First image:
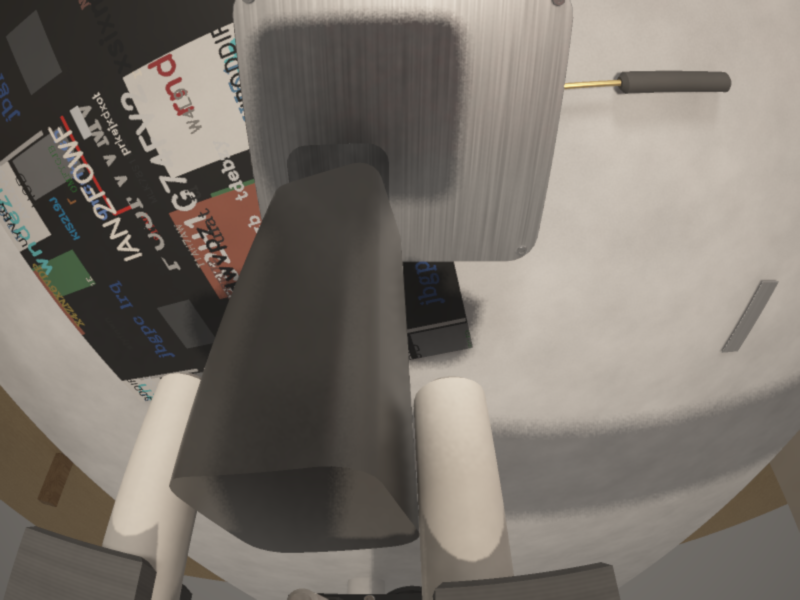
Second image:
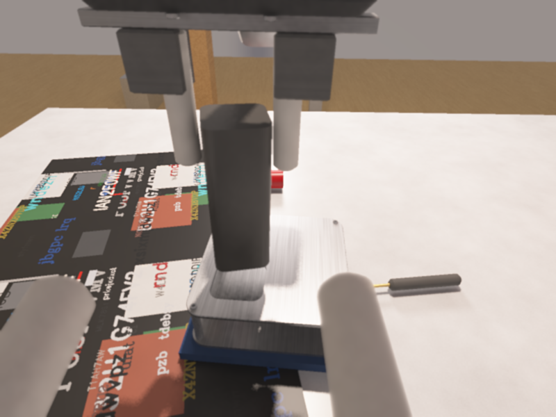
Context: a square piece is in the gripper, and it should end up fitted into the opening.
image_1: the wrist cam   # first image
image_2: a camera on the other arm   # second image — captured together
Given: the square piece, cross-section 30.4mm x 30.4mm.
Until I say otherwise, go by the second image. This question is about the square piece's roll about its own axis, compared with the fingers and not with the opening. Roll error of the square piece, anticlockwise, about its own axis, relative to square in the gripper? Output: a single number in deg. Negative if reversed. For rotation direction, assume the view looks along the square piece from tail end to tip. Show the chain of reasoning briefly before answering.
Across its tip, its midline runs from [214, 253] to [266, 248]
Square in the fingers, that would run from [215, 249] to [266, 253]
So it's rolled about 15° anticlockwise
=> 15
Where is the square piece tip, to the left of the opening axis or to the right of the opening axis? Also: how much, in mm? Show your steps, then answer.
Tip at [240, 251], opening at [239, 279]
Gap along the axis ≈ 22.4 mm
Pushed straight in, it lands at [242, 277]
Its miss has a component of 3.7 px to the right
Scale that way ≈ 1.63 px/mm
Offset = 3.7 / 1.63 = 2.3 mm
=> right, 2.3 mm
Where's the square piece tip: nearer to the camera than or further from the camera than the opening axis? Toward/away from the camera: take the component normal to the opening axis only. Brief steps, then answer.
The second image: tip at [240, 251], opening at [239, 279]
The first image: tip at [337, 221], opening at [339, 190]
Let g be the gap along the axis, d the offset away from the second image's camera, and s the offset to the right in the second image
s ≈ 2.3 mm
In the second image it looks 15.9 mm out along the axis: 0.67 g + 0.74 d - 0.01 s = 15.9
In the first image it looks 8.4 mm out along the axis: 0.46 g - 0.79 d - 0.42 s = 8.4
Solving: g = 22.4 mm, d = 1.2 mm
=> further
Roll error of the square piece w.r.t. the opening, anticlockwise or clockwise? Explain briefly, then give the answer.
Across its tip, its midline runs from [214, 253] to [266, 248]
Matched to the opening, that would run from [215, 249] to [266, 253]
So it's rolled about 15° anticlockwise
=> anticlockwise
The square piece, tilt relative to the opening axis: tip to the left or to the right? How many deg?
left, 1 deg
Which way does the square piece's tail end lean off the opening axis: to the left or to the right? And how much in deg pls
right, 1 deg
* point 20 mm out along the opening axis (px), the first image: [331, 222]
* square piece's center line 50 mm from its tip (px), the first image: [317, 360]
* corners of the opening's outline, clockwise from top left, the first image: [284, 146], [388, 143], [389, 232], [296, 234]
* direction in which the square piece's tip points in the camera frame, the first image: [-0.04, -0.64, 0.77]
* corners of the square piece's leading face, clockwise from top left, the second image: [213, 236], [262, 231], [271, 266], [215, 273]
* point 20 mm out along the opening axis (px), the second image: [237, 255]
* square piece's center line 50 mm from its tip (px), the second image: [237, 176]
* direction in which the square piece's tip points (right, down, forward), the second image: [-0.03, 0.81, 0.59]
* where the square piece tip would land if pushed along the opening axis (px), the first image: [345, 186]
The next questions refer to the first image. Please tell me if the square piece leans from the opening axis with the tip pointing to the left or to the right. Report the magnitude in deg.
left, 1 deg
